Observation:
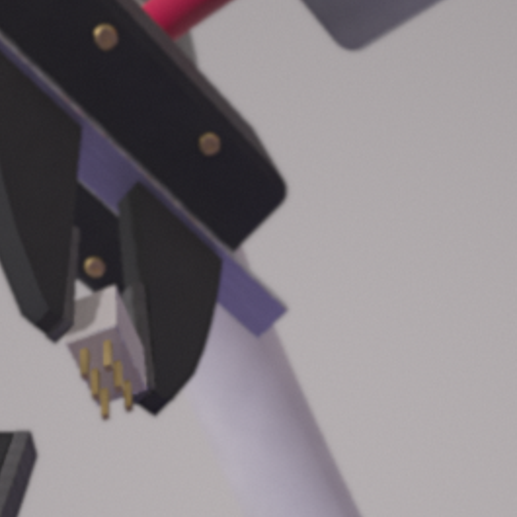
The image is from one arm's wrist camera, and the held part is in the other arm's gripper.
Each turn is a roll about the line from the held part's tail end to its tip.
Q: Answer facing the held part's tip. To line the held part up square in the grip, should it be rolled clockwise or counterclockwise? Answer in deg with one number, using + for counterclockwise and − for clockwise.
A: +26.2
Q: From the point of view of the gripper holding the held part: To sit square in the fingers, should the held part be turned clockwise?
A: yes
